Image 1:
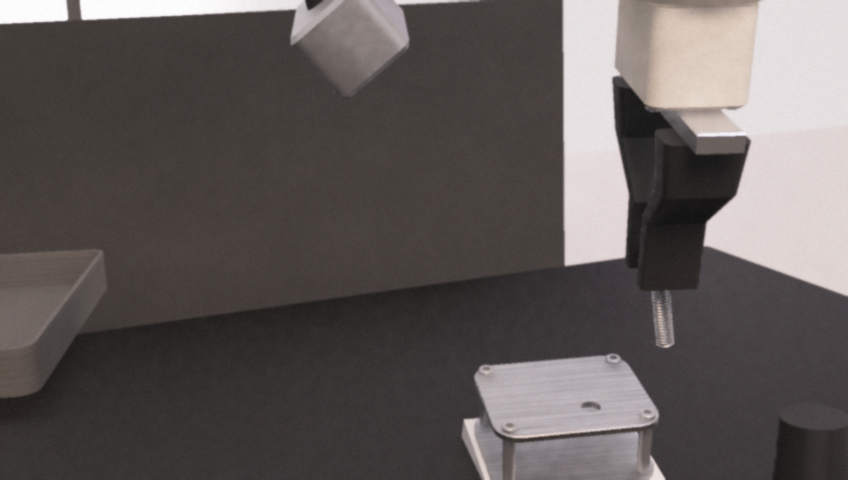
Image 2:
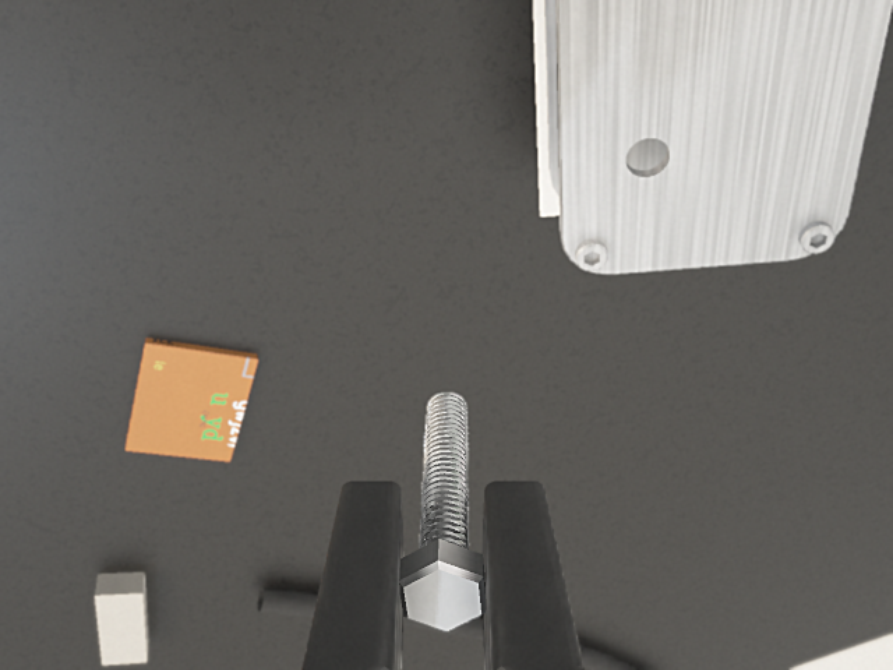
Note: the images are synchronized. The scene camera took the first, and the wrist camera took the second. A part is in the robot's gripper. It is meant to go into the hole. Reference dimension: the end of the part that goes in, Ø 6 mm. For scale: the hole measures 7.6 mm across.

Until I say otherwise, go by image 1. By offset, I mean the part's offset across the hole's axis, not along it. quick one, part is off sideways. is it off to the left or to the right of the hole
to the right

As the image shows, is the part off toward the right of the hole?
Yes

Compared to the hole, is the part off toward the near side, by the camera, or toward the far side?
Toward the near side, 30 mm.

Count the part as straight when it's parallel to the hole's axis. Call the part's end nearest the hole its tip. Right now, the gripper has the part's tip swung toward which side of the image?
Right

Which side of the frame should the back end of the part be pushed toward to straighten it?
Right

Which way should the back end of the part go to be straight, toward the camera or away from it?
Away from the camera, by 3°.

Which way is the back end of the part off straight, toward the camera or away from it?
Toward the camera, by 3°.

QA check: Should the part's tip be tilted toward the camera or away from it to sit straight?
The tip should be tilted 3° toward the camera.
